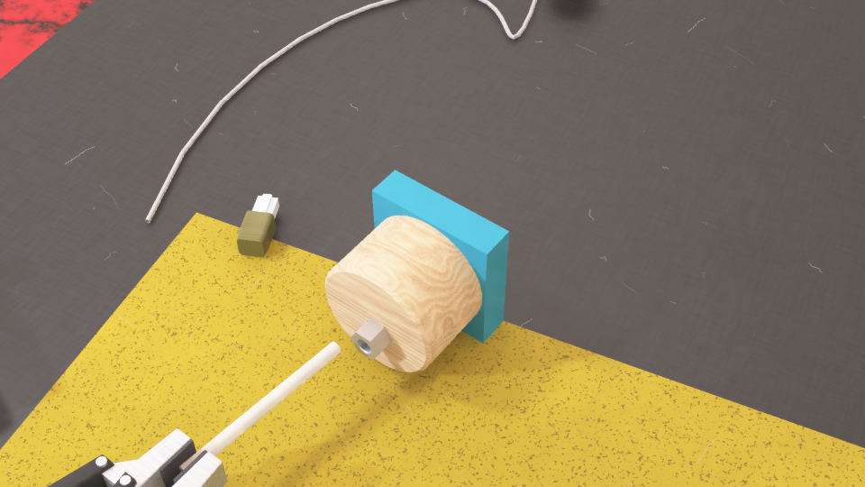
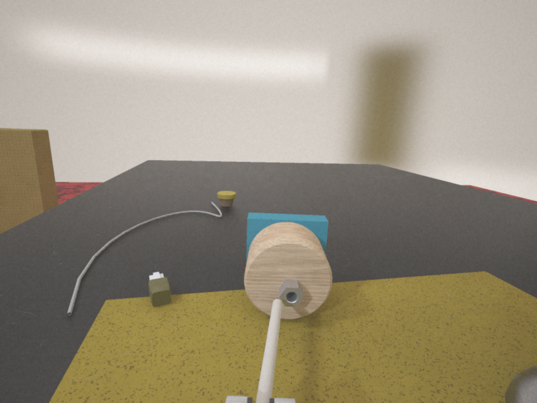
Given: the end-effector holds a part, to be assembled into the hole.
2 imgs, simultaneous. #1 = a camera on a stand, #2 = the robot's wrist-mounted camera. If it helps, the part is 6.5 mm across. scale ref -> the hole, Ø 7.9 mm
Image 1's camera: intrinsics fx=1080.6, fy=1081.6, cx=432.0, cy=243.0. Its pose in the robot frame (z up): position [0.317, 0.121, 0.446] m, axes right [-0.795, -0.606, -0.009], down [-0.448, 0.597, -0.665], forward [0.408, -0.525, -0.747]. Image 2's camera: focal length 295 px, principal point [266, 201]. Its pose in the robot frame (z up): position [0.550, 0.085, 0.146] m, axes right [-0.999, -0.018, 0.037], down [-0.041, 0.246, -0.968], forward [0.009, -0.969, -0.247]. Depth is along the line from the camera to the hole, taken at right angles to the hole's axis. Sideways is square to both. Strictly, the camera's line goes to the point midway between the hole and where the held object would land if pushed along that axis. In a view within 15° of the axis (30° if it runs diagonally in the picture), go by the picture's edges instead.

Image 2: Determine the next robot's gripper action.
Tilt the part's back end 6 degrees right, pivoting on its tip. Shift the part 10.1 mm right and 1.3 mm to the far side. Then slide it straight in.
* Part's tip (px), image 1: [336, 347]
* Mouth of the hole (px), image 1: [364, 346]
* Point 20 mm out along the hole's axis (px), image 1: [336, 374]
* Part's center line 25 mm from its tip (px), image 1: [297, 379]
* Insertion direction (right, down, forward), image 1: [0.61, -0.60, 0.53]
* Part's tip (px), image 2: [277, 303]
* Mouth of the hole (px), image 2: [291, 297]
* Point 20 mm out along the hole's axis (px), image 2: [293, 315]
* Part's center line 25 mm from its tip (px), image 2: [274, 327]
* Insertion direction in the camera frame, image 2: [0.02, -0.25, 0.97]
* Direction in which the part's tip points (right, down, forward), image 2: [0.12, -0.24, 0.96]
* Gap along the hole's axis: 8.2 mm
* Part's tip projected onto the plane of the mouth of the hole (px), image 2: [277, 296]
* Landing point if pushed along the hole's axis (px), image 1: [347, 336]
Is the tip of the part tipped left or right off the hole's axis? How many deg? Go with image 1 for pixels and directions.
5 degrees right
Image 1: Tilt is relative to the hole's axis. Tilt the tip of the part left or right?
Left
